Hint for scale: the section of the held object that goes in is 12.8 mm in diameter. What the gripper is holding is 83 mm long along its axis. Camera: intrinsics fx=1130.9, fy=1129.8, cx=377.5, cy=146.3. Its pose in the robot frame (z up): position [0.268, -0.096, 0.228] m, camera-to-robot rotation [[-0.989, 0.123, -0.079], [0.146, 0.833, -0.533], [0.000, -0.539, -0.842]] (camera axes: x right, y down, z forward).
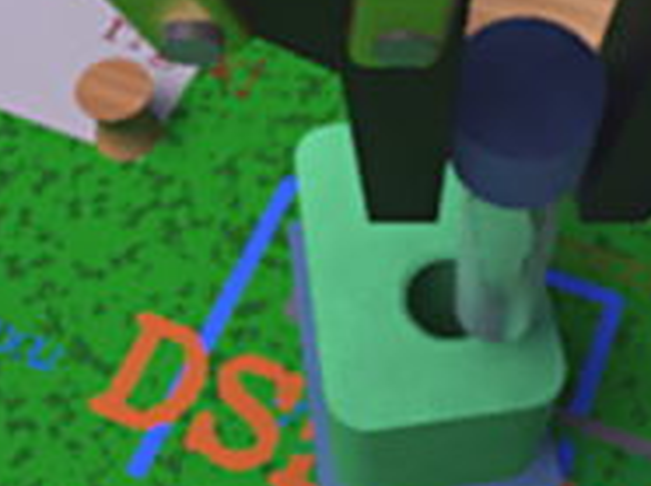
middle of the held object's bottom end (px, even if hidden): (495, 305)
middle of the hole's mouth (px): (449, 295)
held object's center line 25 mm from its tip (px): (501, 261)
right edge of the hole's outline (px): (493, 303)
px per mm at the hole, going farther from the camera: 5.4
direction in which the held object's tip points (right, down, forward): [0.06, 0.38, 0.92]
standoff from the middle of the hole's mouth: 6 mm
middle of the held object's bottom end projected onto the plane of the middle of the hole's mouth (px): (492, 320)
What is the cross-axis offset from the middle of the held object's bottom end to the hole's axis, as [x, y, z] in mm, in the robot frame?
[6.2, -5.6, 0.0]
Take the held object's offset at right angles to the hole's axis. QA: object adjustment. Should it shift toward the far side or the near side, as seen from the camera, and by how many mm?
Far side, 3 mm
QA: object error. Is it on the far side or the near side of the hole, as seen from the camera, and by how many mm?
Near side, 3 mm
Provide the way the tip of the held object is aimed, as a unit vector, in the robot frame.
[-0.09, -0.17, -0.98]
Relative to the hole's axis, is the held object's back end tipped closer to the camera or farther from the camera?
closer
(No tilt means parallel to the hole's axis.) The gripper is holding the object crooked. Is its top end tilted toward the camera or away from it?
toward
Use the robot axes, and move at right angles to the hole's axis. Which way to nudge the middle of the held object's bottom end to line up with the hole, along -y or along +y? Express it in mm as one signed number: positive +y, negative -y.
-6
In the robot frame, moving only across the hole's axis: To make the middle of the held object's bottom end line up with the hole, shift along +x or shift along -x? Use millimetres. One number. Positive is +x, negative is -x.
6
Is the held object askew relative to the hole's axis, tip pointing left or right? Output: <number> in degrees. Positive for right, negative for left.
1
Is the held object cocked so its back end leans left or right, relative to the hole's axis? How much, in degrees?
1 deg left
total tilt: 11 deg
